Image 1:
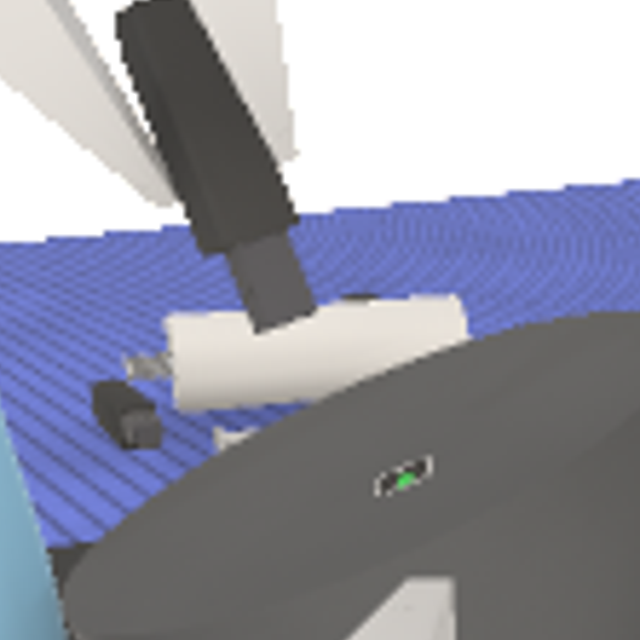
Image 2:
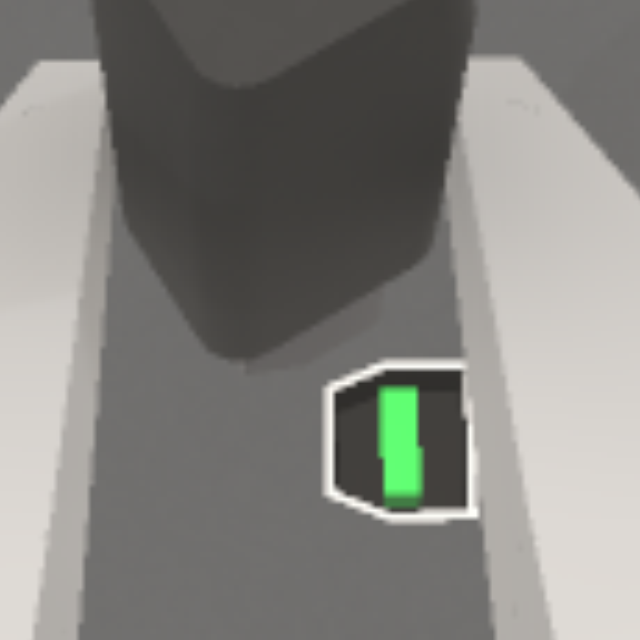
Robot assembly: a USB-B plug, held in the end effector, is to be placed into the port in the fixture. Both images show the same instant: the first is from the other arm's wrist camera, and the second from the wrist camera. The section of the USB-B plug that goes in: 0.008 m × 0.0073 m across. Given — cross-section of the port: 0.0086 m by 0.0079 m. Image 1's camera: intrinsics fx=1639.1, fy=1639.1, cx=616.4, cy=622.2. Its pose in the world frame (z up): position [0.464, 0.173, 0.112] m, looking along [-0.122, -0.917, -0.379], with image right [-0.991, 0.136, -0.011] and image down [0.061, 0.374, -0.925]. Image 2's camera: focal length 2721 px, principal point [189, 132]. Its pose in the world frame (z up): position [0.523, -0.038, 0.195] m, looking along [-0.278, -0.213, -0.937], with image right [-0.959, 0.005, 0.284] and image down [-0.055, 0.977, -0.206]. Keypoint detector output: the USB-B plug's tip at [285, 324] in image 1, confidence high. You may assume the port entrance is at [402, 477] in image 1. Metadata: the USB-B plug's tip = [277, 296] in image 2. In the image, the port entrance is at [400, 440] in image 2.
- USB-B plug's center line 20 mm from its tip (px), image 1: [229, 184]
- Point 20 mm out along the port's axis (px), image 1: [343, 350]
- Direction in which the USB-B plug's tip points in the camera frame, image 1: [0.33, 0.91, 0.26]
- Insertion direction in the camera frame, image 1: [0.36, 0.84, 0.40]
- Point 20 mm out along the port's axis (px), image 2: [401, 402]
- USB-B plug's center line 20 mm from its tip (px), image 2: [279, 164]
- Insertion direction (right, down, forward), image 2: [0.07, 0.21, 0.97]
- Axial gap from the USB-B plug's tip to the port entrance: 25.5 mm
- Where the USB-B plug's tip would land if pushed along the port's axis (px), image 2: [294, 360]
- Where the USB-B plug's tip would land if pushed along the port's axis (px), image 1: [362, 483]
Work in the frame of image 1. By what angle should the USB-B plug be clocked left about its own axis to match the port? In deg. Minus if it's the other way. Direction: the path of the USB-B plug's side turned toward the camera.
31
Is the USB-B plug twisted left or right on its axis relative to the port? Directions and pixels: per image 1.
Right
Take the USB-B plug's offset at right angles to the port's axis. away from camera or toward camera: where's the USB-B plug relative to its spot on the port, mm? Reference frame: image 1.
away from camera, 5.7 mm
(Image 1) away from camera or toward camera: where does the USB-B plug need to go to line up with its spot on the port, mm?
toward camera, 5.7 mm
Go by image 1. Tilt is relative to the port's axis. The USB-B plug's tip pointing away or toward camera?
toward
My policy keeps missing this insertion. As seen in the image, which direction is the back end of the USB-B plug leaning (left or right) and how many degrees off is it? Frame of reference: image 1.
Right, 4 degrees
